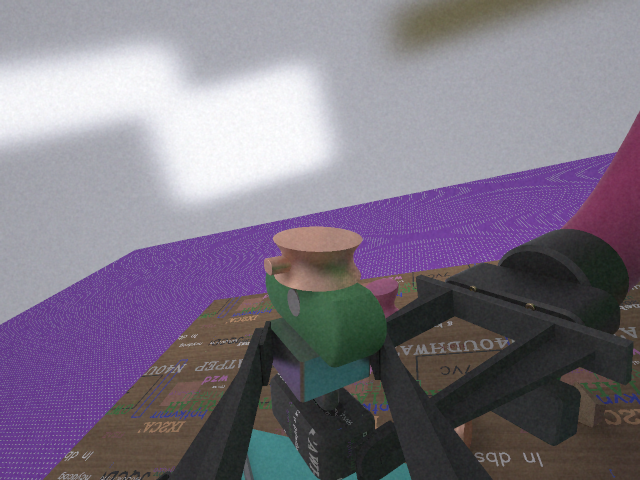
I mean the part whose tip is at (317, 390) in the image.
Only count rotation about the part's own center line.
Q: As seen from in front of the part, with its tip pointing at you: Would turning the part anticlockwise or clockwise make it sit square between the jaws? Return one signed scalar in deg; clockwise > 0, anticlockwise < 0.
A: -28.5
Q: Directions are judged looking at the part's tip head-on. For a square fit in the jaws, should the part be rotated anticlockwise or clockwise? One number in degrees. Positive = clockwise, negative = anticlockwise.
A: -28.5
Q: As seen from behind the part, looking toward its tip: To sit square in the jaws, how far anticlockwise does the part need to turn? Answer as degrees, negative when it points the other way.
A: -28.5
